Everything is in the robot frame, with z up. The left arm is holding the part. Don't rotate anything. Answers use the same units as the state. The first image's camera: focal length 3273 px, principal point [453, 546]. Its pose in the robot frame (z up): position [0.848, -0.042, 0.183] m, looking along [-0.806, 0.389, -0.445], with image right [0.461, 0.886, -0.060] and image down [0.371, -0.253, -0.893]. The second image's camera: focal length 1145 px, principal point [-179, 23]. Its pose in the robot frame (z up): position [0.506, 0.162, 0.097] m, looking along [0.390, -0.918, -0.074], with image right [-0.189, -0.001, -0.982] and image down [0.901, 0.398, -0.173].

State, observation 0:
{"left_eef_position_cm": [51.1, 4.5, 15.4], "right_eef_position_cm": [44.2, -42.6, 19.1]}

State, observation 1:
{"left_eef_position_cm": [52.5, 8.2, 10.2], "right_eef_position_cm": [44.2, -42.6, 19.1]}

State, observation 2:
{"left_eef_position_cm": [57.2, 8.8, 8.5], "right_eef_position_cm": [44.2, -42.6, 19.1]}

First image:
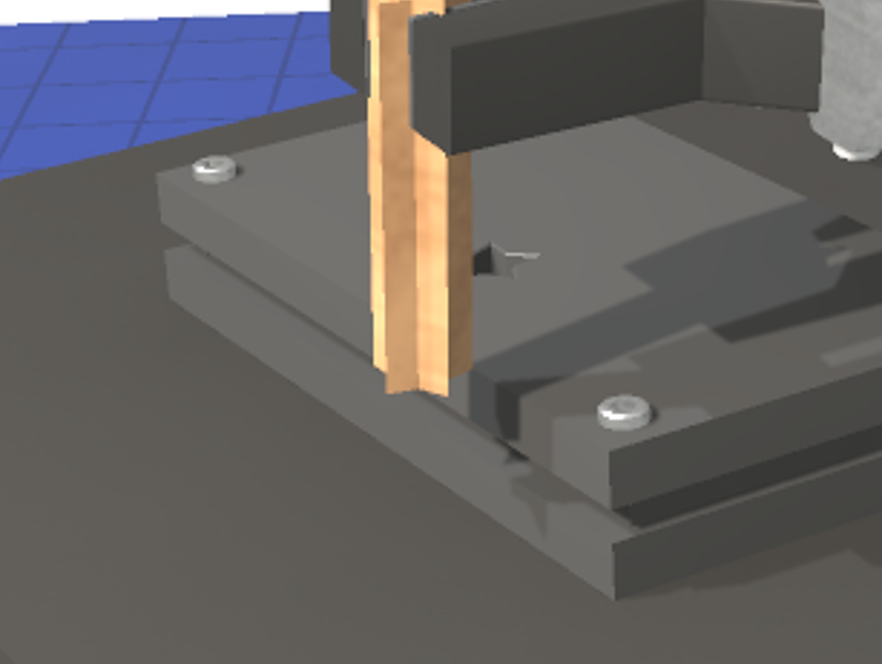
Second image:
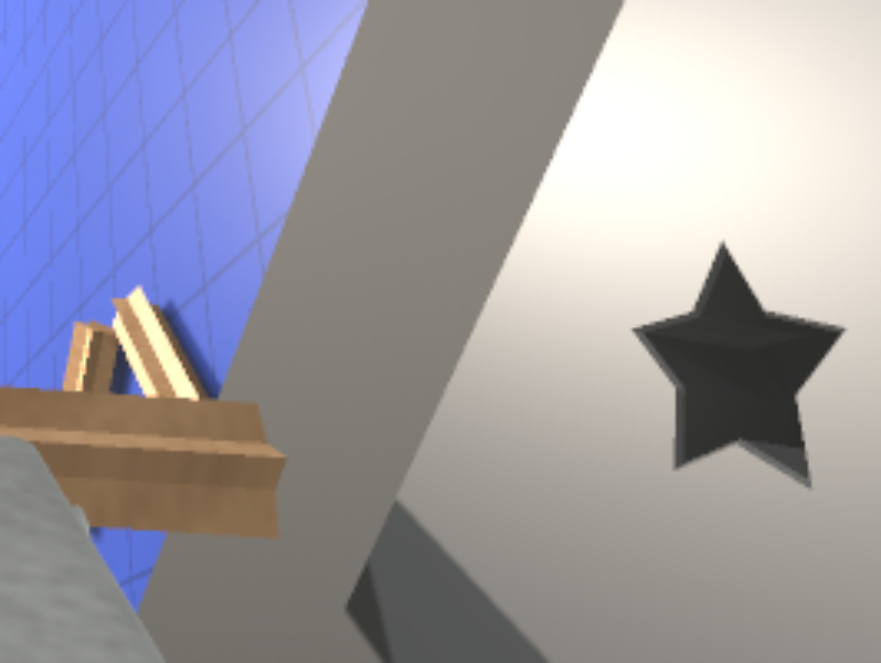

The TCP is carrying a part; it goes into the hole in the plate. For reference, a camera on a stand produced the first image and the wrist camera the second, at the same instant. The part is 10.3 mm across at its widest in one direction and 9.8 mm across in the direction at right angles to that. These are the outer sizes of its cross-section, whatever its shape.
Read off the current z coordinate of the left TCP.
8.5 cm
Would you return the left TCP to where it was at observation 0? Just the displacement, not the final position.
[-6.1, -4.3, 6.9]
